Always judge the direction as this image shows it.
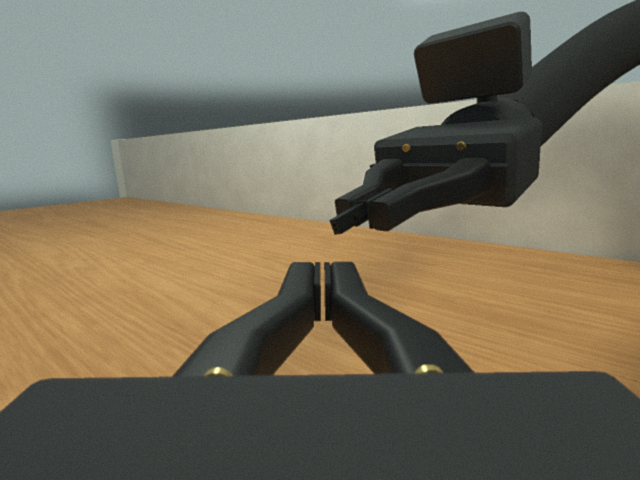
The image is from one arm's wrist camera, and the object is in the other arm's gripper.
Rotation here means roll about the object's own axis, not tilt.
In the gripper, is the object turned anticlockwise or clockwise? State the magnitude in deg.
14° anticlockwise
